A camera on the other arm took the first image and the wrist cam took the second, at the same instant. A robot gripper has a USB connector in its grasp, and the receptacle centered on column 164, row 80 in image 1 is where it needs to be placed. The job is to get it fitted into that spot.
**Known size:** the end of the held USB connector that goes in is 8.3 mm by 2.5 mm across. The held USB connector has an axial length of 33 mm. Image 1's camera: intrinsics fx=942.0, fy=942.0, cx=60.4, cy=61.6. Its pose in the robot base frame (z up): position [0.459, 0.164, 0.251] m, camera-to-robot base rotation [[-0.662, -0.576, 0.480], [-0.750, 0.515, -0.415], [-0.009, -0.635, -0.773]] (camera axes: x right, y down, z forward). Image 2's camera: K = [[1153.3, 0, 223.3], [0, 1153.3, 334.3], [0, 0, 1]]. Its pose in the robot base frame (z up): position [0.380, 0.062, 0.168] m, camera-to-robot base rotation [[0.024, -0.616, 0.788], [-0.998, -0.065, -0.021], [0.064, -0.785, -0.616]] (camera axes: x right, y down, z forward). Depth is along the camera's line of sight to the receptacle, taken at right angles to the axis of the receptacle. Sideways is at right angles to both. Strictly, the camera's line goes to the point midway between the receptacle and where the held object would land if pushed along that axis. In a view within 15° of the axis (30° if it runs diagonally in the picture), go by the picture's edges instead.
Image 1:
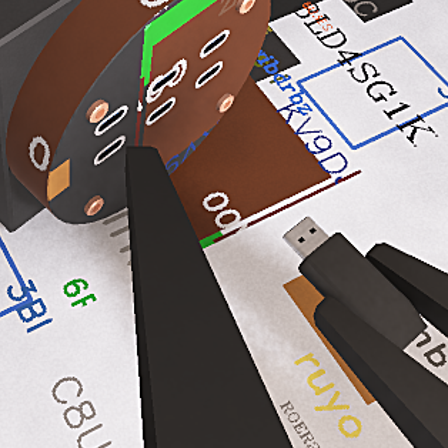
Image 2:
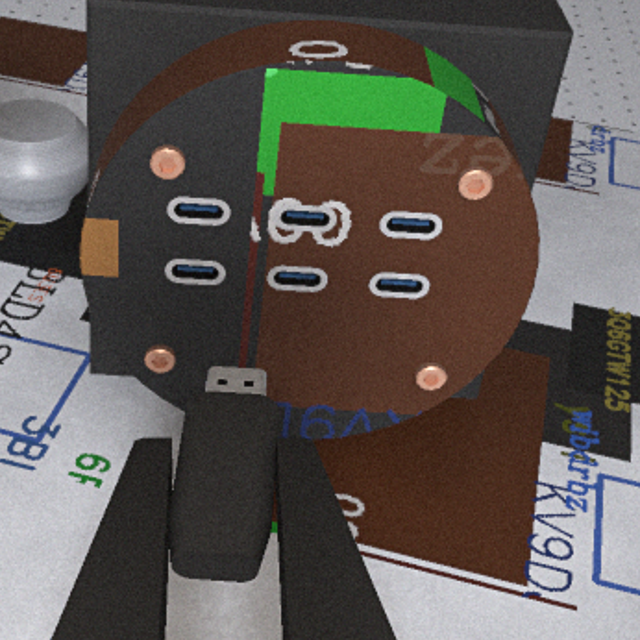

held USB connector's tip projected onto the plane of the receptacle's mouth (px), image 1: (133, 89)
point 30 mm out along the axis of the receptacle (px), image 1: (251, 152)

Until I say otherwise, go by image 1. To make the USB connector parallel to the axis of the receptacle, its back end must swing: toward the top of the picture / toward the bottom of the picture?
up

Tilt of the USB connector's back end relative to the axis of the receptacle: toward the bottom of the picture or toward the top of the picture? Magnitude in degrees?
5.5° down
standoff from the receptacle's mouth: 52.0 mm

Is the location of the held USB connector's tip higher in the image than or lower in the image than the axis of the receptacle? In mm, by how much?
6.9 mm lower

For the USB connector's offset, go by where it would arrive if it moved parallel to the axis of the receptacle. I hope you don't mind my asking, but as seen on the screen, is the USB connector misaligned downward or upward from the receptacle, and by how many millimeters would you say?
Downward, 6.9 mm
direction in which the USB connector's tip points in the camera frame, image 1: [-0.61, -0.66, 0.44]

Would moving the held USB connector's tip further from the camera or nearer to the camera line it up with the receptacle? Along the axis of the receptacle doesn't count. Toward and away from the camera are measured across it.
further

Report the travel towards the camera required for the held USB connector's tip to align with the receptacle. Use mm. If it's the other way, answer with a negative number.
-11.5

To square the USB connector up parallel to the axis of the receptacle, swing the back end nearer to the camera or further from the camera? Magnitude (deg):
2.2° nearer

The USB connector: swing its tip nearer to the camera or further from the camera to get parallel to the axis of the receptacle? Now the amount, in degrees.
2.2° further
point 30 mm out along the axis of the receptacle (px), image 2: (311, 319)
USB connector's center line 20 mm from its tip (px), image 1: (362, 295)
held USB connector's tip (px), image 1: (295, 226)
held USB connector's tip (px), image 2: (237, 372)
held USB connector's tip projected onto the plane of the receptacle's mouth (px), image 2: (241, 183)
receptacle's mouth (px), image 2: (305, 218)

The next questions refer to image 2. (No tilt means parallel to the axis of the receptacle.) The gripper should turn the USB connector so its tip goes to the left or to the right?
So the tip goes to the left.

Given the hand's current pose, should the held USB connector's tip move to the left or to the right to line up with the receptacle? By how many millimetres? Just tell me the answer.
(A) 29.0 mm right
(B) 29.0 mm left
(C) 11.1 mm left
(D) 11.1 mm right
D

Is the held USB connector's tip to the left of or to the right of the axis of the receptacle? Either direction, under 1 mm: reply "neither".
left
